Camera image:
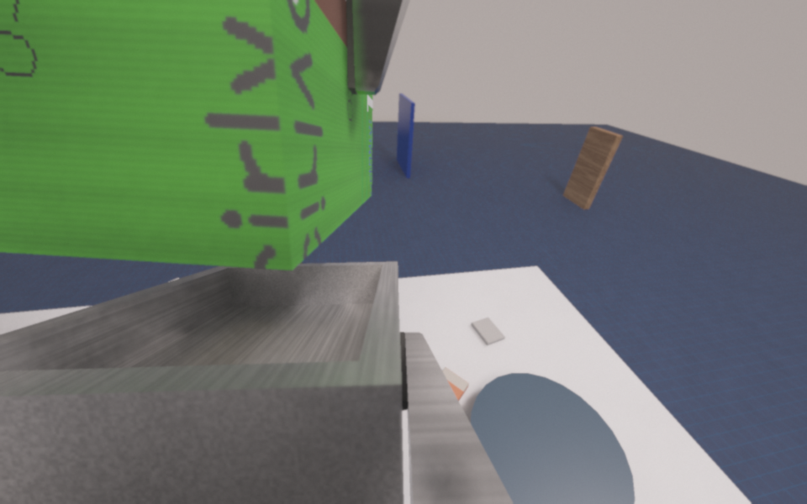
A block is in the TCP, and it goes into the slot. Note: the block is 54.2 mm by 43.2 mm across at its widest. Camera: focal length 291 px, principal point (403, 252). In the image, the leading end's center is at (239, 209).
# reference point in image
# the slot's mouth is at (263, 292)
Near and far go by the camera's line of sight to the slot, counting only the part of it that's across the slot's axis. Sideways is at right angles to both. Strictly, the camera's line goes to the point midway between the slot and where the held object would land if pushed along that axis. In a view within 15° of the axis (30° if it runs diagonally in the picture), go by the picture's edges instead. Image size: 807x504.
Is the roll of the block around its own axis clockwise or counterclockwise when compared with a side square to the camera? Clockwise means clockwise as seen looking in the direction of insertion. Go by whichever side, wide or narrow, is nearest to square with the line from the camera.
clockwise
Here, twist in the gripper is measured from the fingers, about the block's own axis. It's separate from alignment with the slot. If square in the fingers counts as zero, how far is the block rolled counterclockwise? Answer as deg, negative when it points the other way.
-4
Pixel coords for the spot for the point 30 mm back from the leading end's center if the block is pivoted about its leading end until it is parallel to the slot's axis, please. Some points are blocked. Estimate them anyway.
(223, 40)
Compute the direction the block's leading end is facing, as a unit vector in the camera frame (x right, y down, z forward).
[-0.05, 0.94, 0.33]
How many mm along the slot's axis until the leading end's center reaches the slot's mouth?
16.8 mm
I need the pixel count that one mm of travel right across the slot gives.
5.5
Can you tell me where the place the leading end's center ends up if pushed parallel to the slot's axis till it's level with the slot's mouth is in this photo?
(247, 293)
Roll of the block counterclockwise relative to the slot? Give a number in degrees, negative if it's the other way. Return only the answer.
-4
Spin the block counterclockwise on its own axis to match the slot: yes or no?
yes
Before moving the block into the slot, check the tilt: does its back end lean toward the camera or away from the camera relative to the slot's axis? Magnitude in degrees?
toward, 12 degrees
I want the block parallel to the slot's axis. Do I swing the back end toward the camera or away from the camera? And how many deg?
away, 12 degrees
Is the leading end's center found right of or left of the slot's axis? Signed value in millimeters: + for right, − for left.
-2.8
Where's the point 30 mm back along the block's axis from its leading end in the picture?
(213, 23)
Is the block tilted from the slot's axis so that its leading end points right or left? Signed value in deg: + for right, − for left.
2
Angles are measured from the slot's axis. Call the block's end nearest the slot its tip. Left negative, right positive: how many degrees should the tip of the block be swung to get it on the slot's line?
-2°
